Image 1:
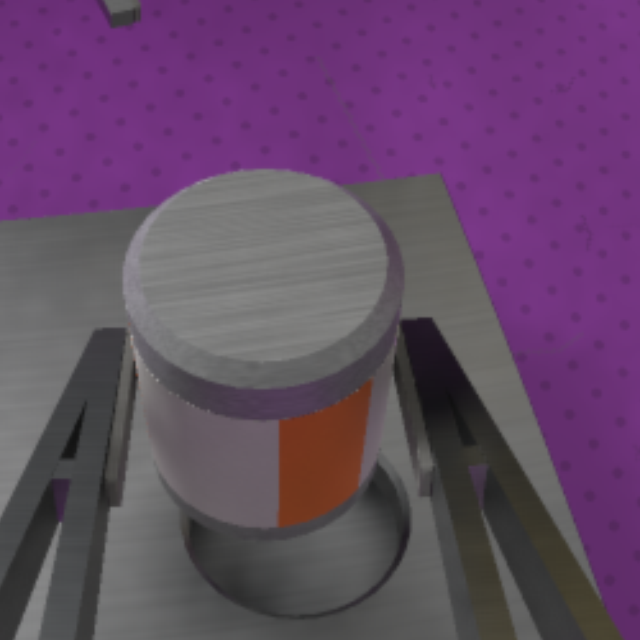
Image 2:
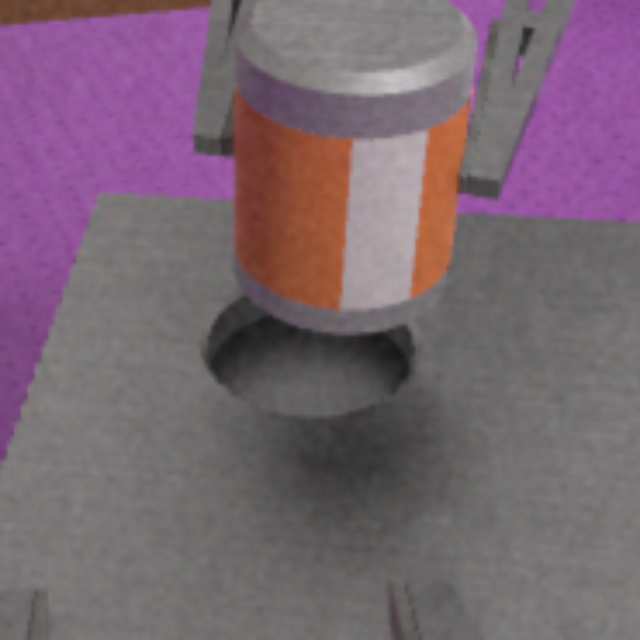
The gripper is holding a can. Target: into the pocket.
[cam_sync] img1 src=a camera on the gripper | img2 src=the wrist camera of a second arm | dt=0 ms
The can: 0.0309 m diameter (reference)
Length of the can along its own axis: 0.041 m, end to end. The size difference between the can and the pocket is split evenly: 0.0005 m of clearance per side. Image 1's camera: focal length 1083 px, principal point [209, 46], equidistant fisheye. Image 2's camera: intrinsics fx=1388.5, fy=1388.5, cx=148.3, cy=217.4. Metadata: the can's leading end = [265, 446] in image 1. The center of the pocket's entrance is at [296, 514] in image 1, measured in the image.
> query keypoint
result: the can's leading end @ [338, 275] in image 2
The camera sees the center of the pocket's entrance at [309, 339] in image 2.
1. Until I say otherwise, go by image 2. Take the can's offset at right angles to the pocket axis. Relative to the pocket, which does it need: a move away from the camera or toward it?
away
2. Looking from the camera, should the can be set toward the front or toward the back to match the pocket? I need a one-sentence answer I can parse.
It should be set toward the back.
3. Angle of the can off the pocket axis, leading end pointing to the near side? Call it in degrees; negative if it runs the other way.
1
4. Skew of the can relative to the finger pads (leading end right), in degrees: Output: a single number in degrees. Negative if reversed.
0
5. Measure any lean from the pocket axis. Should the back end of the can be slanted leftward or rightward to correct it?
It should be slanted leftward.
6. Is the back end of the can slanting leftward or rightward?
It slants rightward.
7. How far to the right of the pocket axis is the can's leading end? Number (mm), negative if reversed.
4.1
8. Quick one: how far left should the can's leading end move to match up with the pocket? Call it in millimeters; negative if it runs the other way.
4.1
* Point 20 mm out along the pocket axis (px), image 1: [303, 447]
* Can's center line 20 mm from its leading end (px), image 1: [264, 367]
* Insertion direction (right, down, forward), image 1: [0.02, 0.78, 0.62]
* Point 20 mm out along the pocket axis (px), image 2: [311, 235]
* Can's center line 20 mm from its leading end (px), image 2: [346, 160]
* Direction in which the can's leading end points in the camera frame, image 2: [0.03, 0.81, 0.58]
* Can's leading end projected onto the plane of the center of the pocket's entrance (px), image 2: [336, 356]
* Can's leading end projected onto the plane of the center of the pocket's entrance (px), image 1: [263, 498]
